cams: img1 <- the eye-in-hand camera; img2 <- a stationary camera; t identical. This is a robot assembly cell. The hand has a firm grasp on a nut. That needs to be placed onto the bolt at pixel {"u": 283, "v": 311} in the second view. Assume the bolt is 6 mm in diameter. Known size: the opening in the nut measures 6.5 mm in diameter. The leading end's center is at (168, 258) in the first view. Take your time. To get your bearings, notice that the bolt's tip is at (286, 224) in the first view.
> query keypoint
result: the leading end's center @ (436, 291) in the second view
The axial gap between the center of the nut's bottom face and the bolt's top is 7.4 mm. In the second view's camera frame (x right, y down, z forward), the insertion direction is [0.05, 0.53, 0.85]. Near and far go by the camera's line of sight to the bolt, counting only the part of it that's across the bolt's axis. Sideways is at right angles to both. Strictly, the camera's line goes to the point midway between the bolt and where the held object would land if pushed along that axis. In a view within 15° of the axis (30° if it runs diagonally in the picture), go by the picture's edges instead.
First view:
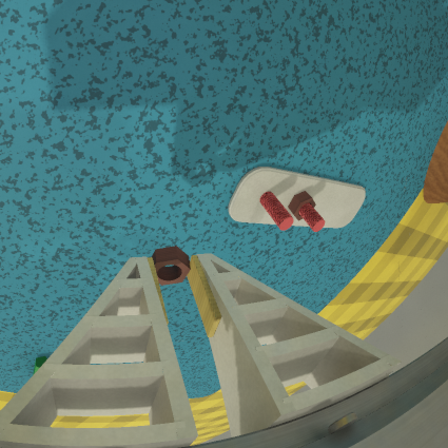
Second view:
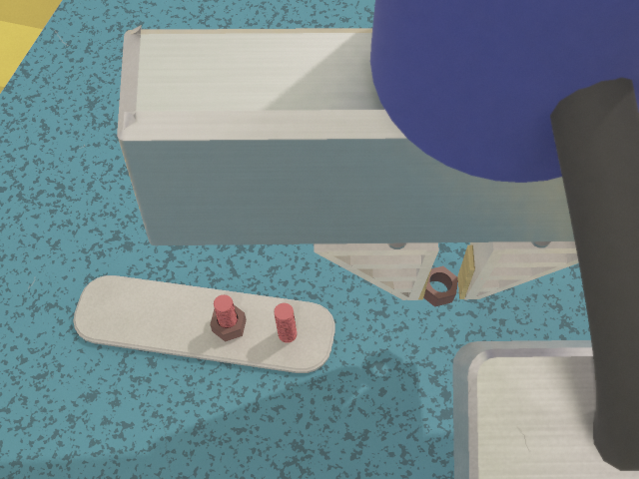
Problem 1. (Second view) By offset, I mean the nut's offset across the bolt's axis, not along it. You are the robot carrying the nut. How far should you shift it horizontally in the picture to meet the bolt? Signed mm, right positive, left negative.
-44.7 mm

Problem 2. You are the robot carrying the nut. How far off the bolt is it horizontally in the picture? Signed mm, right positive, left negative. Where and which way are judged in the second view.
+44.7 mm

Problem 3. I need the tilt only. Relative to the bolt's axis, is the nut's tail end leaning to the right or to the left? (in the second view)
Right

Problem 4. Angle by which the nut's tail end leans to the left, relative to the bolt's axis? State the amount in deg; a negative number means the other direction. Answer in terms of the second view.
-11

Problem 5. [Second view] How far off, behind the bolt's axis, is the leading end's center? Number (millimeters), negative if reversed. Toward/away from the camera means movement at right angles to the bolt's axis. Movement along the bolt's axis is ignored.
0.3

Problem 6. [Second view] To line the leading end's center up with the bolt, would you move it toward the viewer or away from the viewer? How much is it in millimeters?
0.3 mm toward
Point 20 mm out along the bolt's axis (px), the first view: (318, 266)
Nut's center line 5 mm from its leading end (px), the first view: (169, 272)
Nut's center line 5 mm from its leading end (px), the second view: (440, 282)
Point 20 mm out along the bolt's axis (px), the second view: (277, 277)
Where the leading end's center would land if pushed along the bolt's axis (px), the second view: (435, 303)
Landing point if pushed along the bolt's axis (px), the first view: (161, 240)
